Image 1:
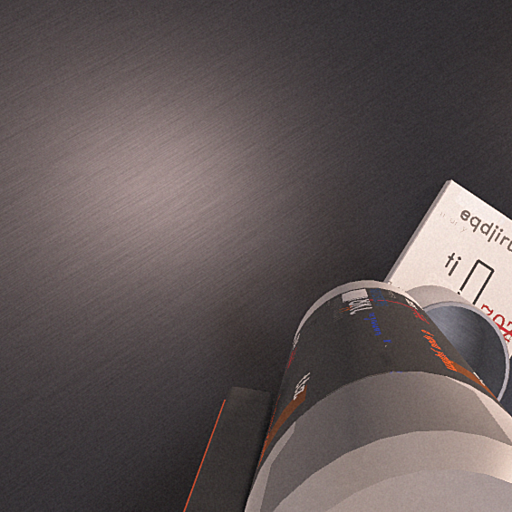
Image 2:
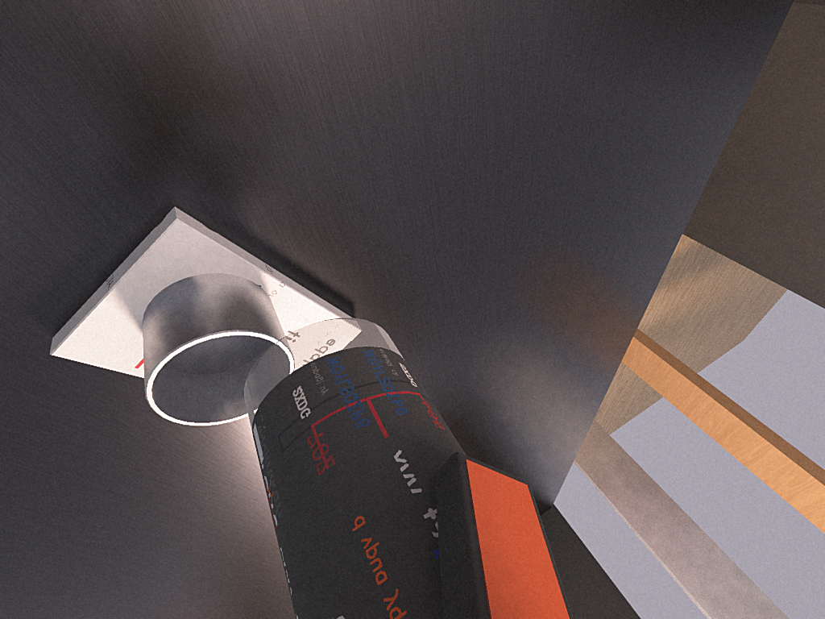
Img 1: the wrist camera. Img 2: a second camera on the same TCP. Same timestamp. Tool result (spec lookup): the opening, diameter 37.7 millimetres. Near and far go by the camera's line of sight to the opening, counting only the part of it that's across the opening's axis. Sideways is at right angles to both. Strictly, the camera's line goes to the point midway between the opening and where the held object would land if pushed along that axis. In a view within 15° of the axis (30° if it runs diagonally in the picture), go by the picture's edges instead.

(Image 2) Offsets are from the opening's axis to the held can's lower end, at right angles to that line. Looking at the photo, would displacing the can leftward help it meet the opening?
Yes
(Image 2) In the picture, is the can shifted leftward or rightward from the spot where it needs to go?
It's shifted rightward.
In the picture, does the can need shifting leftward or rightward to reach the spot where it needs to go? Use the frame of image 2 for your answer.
It needs shifting leftward.
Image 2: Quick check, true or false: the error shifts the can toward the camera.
True
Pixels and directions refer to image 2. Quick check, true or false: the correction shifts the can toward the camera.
False
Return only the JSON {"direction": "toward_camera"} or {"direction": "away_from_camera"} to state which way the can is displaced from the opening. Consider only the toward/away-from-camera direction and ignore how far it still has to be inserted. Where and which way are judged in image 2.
{"direction": "toward_camera"}
